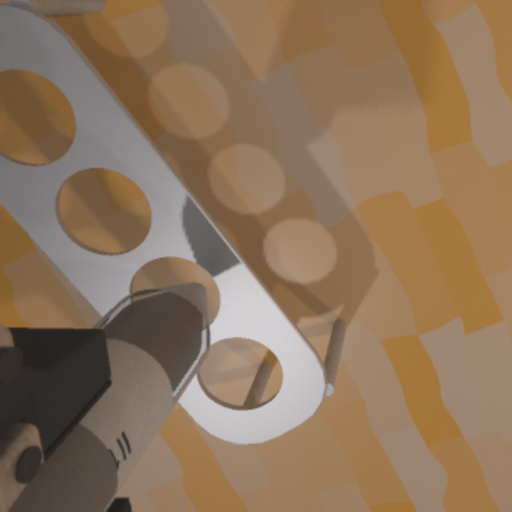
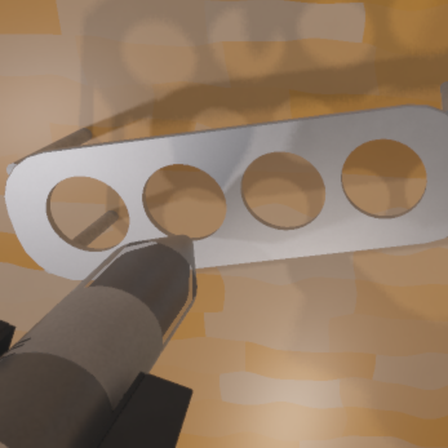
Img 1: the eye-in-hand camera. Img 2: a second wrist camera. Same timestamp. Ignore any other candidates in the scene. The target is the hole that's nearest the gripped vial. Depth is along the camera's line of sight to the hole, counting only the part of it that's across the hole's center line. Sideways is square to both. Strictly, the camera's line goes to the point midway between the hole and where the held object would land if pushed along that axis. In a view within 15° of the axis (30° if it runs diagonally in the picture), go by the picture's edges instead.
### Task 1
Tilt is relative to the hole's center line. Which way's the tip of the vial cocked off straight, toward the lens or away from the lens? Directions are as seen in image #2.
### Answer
Away

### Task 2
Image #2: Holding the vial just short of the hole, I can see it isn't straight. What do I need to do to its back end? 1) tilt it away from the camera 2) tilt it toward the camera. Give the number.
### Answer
1

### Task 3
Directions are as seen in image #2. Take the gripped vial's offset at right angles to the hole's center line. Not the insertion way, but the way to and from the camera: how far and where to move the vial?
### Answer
6.5 mm closer to the camera

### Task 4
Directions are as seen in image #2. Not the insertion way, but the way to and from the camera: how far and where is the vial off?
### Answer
6.5 mm too far from the camera

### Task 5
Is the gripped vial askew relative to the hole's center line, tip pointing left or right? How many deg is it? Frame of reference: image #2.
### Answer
0°

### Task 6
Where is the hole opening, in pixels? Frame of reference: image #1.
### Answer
[175, 297]

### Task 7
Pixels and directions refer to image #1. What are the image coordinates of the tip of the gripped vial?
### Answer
[195, 292]

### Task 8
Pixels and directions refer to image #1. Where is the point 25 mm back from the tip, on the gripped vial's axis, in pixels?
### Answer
[153, 342]

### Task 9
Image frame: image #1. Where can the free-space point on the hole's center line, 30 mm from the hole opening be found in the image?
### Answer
[125, 359]

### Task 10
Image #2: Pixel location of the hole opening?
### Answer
[184, 203]

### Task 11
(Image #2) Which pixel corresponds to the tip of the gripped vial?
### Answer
[183, 243]

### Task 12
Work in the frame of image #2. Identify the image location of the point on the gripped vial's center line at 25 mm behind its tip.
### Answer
[144, 290]

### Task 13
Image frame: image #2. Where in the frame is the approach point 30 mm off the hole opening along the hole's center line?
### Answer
[135, 254]

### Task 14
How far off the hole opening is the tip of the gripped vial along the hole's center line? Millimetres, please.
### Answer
6.6 mm

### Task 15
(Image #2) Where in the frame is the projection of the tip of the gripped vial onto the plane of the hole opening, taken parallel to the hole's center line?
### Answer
[191, 233]

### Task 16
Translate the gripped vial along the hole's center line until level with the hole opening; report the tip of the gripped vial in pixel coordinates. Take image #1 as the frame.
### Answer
[204, 281]
